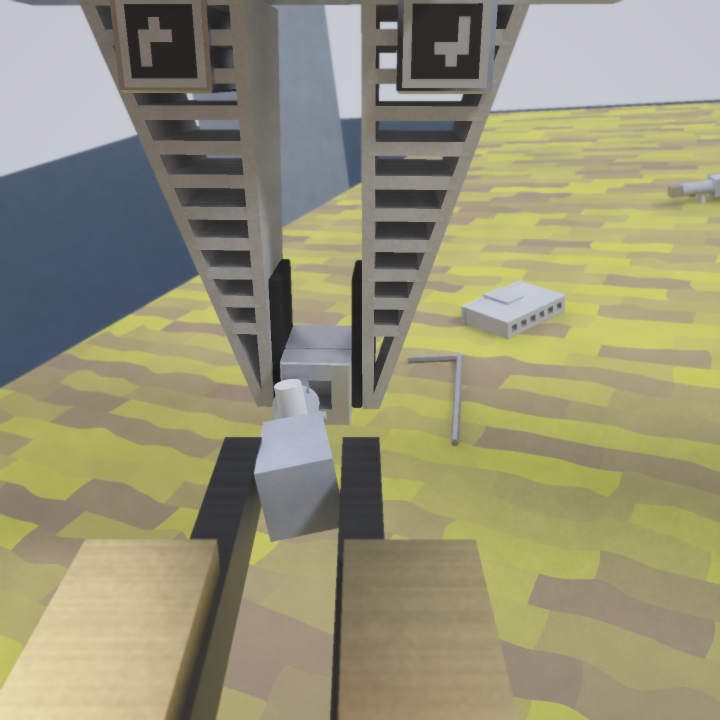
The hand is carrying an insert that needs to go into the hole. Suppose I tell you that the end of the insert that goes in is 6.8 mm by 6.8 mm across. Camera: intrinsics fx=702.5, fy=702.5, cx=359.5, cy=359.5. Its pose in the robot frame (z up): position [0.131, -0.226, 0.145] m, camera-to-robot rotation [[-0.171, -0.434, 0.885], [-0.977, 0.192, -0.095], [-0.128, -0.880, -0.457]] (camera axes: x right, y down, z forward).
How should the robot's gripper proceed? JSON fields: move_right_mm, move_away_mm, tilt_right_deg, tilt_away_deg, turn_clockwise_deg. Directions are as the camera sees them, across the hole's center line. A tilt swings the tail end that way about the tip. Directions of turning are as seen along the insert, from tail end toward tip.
{"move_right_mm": 4.5, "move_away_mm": -0.4, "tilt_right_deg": -7, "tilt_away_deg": 8, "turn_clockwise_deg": 10}
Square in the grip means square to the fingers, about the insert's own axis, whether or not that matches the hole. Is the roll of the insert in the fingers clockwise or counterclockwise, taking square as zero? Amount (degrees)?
counterclockwise, 9.7°
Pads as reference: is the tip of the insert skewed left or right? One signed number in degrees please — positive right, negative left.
-6.1
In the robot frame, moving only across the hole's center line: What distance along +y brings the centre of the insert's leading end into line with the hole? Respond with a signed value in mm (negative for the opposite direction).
-4.2
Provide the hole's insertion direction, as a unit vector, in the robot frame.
[0.98, -0.21, -0.07]
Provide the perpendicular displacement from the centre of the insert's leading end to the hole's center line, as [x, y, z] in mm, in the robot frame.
[-1.0, -4.2, -1.3]
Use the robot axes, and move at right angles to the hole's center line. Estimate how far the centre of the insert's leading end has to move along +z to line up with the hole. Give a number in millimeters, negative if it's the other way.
-1.3
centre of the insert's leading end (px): [295, 393]
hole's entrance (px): [315, 394]
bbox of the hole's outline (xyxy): [299, 380, 331, 409]
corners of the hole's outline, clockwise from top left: [299, 380], [331, 380], [331, 409], [300, 408]
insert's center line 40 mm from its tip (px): [299, 476]
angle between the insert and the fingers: 8.5°
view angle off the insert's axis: 20.5°
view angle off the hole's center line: 27.4°
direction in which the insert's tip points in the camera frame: [-0.11, -0.31, 0.95]
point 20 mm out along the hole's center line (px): [305, 440]
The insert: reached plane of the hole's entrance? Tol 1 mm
yes
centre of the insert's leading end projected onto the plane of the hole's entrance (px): [295, 391]
